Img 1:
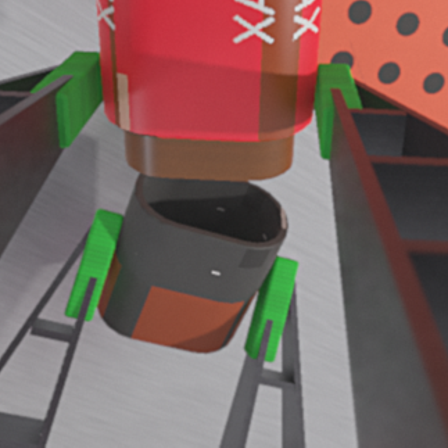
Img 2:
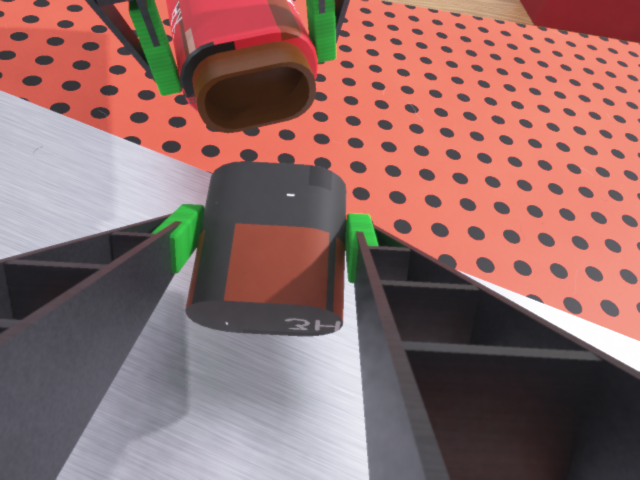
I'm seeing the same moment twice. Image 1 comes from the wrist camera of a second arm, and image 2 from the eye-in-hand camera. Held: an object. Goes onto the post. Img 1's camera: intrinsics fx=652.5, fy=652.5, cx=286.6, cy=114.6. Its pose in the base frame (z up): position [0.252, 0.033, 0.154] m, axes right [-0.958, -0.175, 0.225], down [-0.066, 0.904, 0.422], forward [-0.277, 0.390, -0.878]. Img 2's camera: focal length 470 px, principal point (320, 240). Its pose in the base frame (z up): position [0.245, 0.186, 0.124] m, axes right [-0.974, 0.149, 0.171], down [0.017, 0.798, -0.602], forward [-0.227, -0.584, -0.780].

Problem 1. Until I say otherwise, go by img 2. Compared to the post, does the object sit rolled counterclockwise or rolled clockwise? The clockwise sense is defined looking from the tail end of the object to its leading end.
Clockwise
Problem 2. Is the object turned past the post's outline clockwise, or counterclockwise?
clockwise
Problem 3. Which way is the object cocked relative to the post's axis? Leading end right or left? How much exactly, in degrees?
19.1 degrees right
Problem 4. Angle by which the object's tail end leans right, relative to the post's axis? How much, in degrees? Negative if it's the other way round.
-19.1
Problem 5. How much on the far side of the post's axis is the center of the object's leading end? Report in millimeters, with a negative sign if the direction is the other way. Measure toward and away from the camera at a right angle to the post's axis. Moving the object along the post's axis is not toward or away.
12.8
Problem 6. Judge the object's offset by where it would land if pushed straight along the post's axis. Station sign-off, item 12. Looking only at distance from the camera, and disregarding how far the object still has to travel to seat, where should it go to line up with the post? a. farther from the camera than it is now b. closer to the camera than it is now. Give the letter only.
b
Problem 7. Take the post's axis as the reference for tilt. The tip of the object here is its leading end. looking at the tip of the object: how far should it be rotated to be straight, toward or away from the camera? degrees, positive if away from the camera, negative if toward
+4.6°
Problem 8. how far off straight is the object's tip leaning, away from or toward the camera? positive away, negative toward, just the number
-4.6°
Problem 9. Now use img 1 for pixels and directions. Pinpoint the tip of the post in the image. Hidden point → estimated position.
(210, 154)
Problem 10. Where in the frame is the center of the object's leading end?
(214, 202)
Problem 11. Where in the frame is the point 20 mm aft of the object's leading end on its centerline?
(186, 267)
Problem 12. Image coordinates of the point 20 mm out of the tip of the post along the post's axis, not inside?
(210, 245)
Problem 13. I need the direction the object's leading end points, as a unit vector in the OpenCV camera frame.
[0.37, -0.79, -0.48]
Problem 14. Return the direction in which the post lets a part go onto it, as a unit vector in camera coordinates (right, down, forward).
[0.05, -0.90, -0.42]
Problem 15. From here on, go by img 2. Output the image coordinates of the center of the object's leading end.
(279, 188)
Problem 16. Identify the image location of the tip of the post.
(258, 99)
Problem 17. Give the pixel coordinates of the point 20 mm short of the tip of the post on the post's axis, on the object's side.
(275, 155)
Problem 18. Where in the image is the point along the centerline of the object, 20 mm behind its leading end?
(271, 261)
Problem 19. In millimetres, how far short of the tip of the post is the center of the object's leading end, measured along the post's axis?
18.5 mm
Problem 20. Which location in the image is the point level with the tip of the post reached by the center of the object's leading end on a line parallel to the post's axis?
(264, 138)
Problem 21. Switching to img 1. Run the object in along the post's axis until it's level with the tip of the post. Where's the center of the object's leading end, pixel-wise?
(215, 123)
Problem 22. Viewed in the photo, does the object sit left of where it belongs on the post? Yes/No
No
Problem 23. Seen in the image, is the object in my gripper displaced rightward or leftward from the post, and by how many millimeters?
Rightward, 0.8 mm
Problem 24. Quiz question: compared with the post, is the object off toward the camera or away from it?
Away from it
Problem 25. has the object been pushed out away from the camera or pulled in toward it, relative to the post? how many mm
pushed out away from the camera, 12.9 mm
